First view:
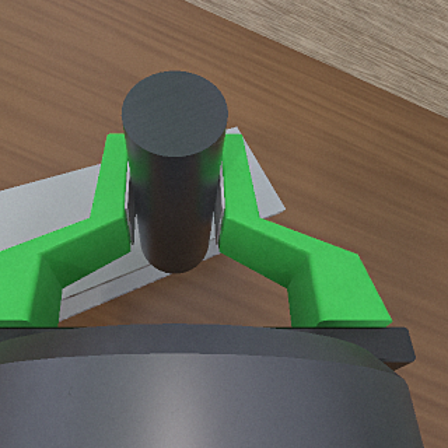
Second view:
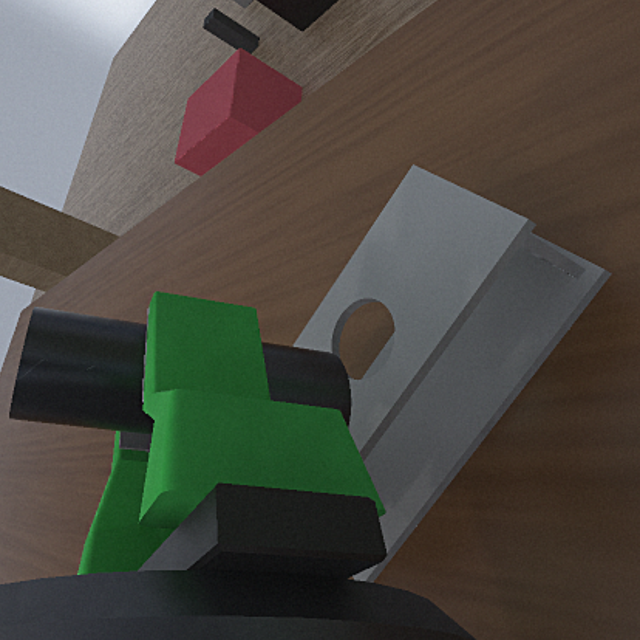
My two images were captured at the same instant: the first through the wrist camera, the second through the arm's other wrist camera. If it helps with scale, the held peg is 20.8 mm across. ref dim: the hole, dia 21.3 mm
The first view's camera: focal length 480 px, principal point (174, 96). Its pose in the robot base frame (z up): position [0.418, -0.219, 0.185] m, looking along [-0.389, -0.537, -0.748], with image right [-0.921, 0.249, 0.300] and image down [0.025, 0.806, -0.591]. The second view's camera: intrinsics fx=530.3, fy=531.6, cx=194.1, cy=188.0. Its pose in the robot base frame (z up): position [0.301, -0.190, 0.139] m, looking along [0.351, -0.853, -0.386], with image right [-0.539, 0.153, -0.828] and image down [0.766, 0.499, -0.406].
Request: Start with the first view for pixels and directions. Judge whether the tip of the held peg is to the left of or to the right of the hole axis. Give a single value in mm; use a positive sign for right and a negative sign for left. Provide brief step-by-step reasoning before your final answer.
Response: Tip at (174, 238), hole at (162, 199)
Gap along the axis ≈ 17.0 mm
Pushed straight in, it lands at (159, 258)
Its miss has a component of 2.5 px left
Scale that way ≈ 2.83 px/mm
Offset = 2.5 / 2.83 = 0.9 mm
Answer: -0.9

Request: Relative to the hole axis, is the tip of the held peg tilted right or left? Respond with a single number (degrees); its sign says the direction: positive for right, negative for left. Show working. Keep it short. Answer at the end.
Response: Tip at (174, 238)
50 mm back along its center line: (174, 151)
If it were straight, that would be at (241, 156)
The difference has a component of 64.3 px left
At about 4.28 px/mm, that's 64.3 / 4.28 = 15.0 mm
Its tail end leans asin(15.0 / 50) = 17° that way, so its tip points right
Answer: +17

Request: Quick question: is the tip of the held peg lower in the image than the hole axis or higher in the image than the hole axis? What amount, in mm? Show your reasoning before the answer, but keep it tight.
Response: Tip at (174, 238), hole at (162, 199)
Gap along the axis ≈ 17.0 mm
Pushed straight in, it lands at (159, 258)
Its miss has a component of 58.5 px toward the bottom of the picture
Scale that way ≈ 2.79 px/mm
Offset = 58.5 / 2.79 = 21.0 mm
Answer: 21.0 mm lower
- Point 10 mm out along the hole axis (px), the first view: (171, 187)
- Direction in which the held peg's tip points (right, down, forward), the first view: [0.00, 0.62, 0.79]
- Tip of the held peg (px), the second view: (326, 401)
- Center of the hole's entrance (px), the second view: (361, 337)
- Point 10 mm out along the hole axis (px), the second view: (333, 326)
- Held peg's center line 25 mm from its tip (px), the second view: (218, 387)
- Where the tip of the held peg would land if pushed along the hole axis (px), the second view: (380, 420)

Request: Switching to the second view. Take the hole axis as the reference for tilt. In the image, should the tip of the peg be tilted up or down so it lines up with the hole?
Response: down

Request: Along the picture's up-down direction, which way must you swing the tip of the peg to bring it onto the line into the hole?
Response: Downward

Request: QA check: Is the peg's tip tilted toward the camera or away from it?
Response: The tip is tilted 14° toward the camera.

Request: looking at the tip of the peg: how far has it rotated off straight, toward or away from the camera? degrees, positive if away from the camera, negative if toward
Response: -14°
